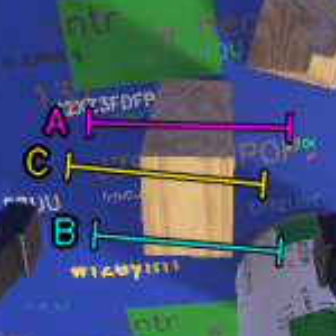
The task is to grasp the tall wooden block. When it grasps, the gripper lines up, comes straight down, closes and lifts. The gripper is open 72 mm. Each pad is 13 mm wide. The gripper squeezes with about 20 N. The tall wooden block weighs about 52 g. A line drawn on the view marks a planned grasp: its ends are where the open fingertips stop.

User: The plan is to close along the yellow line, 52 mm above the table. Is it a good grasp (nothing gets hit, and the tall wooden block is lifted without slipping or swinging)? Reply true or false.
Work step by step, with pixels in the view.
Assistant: Open fingertips: (68, 165) and (263, 184)
Way in: clear.
The fingers overlap it by 22 mm from their tips.
Width at the pads: 31 mm
Once gripped, the pads press on it about 5° from head-on.
Weight: about 52 g
Center of mass: (192, 159), 1 mm horizontally from the middle of where it's gripped
The pads can hold that.
Answer: true
